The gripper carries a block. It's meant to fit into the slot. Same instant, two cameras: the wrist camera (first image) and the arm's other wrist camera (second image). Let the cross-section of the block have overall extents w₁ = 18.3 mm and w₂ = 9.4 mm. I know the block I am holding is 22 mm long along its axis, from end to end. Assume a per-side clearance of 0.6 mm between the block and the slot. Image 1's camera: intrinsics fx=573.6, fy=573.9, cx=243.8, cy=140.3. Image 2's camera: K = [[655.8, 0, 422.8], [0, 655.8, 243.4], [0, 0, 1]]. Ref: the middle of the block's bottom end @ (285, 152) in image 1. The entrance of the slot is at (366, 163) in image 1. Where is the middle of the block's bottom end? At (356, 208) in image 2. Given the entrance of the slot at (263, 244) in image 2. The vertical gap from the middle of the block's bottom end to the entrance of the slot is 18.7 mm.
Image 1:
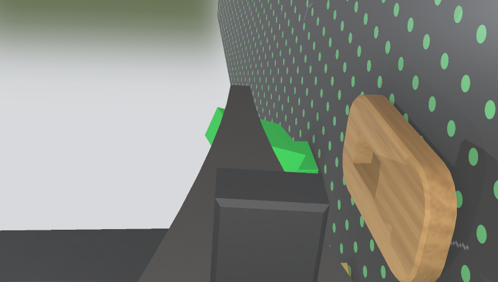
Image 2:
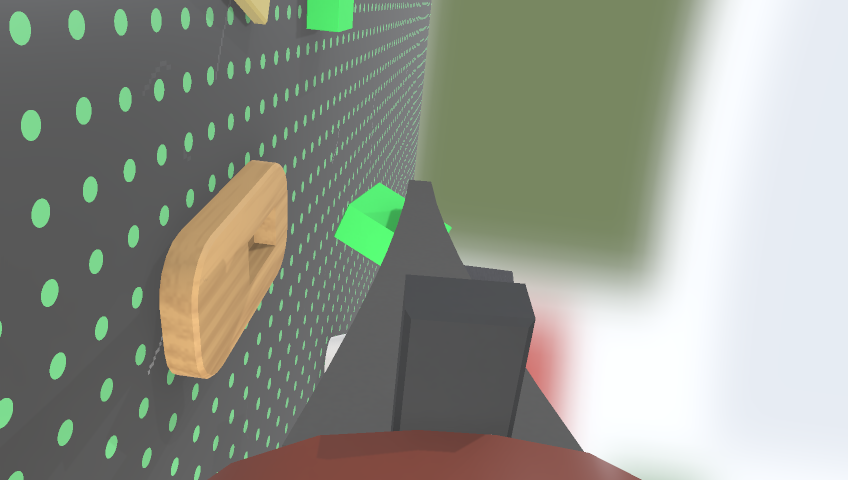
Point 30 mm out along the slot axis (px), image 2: (393, 260)

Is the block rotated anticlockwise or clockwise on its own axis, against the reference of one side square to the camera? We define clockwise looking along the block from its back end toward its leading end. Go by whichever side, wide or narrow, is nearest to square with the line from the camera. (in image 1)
Clockwise
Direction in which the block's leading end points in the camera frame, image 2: [-0.84, -0.53, 0.09]
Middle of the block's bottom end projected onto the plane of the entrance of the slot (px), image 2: (281, 198)

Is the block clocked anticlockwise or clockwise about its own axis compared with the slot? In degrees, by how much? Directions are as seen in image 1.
1° clockwise
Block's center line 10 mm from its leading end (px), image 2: (391, 229)

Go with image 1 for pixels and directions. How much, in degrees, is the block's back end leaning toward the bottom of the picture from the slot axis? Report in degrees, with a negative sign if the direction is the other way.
-11

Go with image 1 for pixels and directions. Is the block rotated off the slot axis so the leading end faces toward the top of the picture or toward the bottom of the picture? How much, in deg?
11° down
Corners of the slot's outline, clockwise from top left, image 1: (358, 129), (381, 163), (374, 199), (352, 163)

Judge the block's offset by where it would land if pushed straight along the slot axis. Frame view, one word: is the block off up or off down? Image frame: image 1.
up

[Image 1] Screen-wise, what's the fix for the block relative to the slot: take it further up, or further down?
Take it further down on the screen.
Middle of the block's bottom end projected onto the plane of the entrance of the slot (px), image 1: (348, 153)

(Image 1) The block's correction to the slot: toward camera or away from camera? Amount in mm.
Toward camera, 15.6 mm.

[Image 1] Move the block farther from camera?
No

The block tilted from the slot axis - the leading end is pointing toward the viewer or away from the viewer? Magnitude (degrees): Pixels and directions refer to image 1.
22° away

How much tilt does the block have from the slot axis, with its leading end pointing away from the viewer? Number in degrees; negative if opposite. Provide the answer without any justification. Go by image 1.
22
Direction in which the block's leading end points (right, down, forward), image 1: [0.85, 0.21, 0.49]
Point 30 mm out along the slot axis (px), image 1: (255, 162)
